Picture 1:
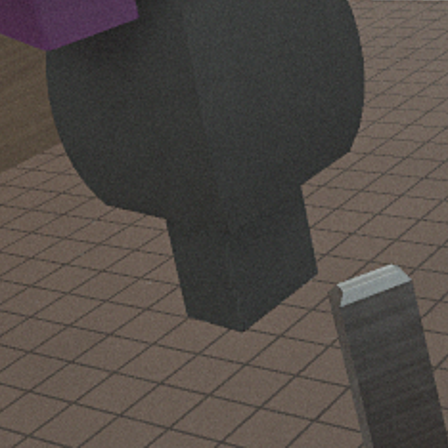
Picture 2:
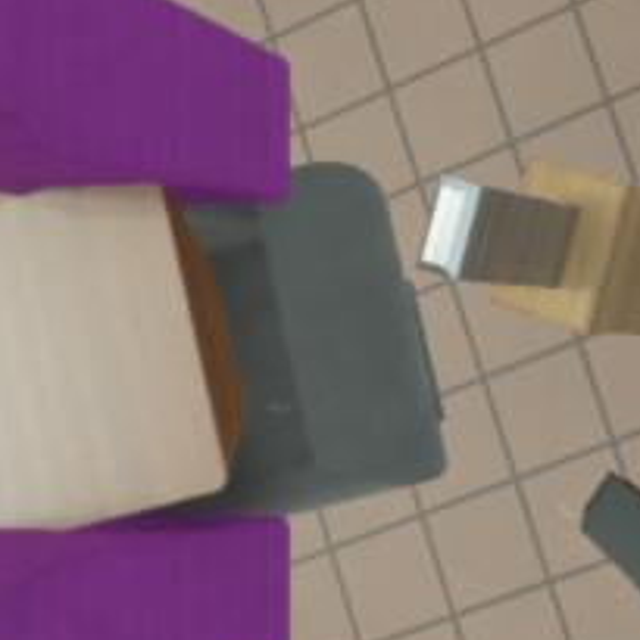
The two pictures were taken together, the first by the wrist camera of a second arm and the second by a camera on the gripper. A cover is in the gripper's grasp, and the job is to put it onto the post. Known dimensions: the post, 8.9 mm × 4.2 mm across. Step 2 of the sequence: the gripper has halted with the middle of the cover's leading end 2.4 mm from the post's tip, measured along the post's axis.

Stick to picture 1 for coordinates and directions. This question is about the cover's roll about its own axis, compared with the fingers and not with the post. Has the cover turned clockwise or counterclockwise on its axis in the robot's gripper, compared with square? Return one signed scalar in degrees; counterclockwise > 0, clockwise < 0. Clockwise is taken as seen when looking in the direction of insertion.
14

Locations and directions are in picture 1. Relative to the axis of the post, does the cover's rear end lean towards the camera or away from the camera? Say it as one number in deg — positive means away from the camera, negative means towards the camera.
-2

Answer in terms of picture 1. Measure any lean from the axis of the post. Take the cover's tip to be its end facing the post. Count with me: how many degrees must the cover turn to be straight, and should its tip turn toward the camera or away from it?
2 degrees, toward the camera.

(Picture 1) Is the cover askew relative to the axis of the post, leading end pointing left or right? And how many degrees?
2 degrees left

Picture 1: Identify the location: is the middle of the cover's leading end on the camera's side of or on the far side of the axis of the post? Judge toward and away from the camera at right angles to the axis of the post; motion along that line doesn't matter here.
Camera's side

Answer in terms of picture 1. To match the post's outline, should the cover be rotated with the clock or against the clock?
with
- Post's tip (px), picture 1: (367, 277)
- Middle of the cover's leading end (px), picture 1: (253, 295)
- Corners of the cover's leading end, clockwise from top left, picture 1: (184, 317), (263, 259), (321, 273), (242, 335)
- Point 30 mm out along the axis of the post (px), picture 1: (309, 28)
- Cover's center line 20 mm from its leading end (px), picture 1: (218, 129)
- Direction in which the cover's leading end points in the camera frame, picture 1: [0.18, 0.96, 0.21]
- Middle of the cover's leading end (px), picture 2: (386, 361)
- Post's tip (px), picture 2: (443, 226)
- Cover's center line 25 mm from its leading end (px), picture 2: (254, 360)
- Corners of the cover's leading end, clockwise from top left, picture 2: (326, 301), (413, 277), (447, 421), (359, 444)
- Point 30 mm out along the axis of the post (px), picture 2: (273, 200)
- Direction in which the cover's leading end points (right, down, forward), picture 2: [0.30, 0.00, 0.95]
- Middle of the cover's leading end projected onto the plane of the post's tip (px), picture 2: (398, 361)
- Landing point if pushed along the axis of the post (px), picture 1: (258, 314)

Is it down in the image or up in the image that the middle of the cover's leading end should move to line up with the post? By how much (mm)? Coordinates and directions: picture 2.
12 mm up

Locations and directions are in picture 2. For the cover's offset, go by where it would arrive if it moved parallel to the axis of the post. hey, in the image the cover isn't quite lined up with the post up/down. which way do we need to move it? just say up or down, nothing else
up
